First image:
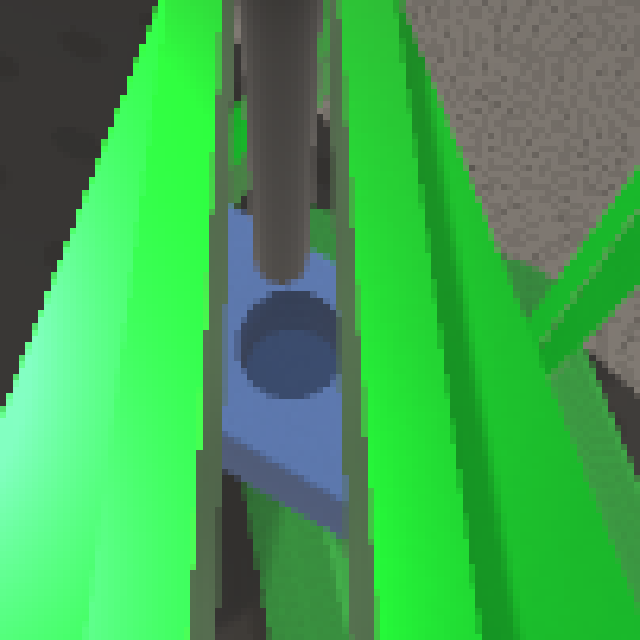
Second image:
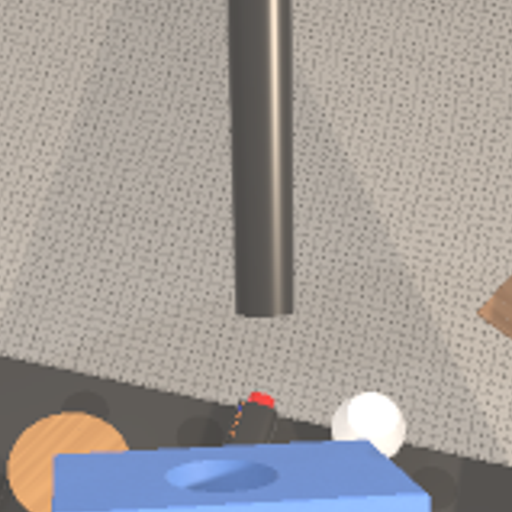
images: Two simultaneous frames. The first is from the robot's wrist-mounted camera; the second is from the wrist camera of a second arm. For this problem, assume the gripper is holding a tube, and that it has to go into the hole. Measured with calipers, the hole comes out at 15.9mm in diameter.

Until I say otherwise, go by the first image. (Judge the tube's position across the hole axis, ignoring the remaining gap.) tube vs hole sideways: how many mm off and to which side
1.3 mm, left

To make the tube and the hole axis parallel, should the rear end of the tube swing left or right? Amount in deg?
0.7° left

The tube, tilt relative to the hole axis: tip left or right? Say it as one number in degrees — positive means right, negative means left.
-0.7

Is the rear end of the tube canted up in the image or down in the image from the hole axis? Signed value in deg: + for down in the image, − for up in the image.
1.2

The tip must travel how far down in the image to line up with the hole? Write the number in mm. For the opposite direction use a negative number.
7.7

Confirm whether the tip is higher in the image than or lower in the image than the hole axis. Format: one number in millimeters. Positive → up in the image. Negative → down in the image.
7.7
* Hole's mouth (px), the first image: (291, 344)
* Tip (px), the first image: (281, 256)
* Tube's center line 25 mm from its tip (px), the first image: (281, 216)
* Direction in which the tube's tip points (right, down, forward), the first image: [-0.04, 0.41, 0.91]
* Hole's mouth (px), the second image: (222, 475)
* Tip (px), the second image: (264, 313)
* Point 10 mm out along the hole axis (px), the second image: (221, 404)
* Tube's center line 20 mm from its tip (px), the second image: (261, 140)
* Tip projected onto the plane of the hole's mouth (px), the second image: (264, 486)
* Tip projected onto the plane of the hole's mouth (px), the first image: (283, 291)

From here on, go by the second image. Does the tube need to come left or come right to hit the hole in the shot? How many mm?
Left, 5.8 mm

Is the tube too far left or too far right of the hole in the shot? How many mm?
Right, 5.8 mm

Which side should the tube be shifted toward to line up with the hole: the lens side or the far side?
the far side

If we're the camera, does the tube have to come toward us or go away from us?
away from us
